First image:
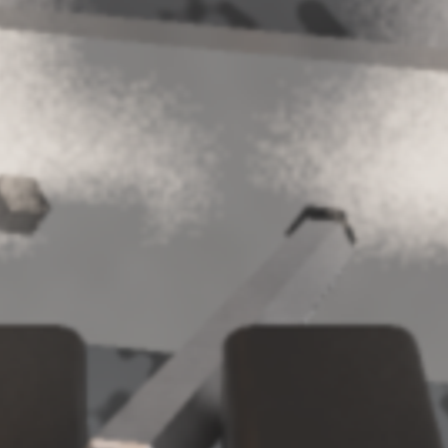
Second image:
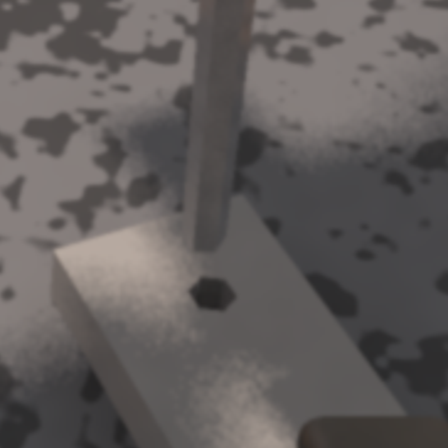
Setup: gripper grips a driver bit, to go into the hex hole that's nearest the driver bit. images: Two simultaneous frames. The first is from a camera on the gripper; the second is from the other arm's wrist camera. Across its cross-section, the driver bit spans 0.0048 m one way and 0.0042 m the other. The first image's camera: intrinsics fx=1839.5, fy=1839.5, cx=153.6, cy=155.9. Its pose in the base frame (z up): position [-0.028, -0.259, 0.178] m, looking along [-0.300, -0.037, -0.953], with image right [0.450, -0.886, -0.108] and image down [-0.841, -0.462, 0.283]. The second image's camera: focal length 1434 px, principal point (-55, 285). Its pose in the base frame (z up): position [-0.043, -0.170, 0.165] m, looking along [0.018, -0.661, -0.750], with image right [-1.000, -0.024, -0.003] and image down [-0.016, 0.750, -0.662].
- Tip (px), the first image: (322, 248)
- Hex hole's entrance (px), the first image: (321, 236)
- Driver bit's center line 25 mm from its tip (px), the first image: (264, 317)
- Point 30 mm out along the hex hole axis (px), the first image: (311, 391)
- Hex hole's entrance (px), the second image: (212, 293)
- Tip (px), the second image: (203, 237)
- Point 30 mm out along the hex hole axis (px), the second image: (253, 95)
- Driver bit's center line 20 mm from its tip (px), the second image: (214, 126)
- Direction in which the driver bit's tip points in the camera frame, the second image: [0.10, 0.51, 0.85]
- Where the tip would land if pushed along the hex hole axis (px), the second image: (191, 300)
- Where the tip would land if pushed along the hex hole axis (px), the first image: (324, 204)

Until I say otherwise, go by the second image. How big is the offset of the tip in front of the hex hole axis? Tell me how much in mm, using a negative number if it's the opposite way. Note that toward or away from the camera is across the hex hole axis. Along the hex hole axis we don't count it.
1.6

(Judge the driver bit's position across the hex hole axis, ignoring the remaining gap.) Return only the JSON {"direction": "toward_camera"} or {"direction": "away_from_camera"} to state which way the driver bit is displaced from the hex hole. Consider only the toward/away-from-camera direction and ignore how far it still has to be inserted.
{"direction": "toward_camera"}

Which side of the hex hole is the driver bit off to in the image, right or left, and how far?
Left, 2.2 mm

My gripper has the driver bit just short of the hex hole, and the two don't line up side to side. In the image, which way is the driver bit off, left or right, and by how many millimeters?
Left, 2.2 mm

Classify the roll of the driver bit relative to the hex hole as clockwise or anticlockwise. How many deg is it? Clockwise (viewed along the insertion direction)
4° anticlockwise

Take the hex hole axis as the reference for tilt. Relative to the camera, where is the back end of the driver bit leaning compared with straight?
Toward the camera

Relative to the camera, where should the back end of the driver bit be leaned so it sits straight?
Away from the camera

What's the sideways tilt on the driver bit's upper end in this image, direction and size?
Left, 3°

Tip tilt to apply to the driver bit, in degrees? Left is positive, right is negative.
+3°

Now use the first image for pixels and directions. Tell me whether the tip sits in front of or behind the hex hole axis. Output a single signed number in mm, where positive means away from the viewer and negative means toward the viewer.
-2.7

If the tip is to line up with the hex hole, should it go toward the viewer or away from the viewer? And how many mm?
2.7 mm away
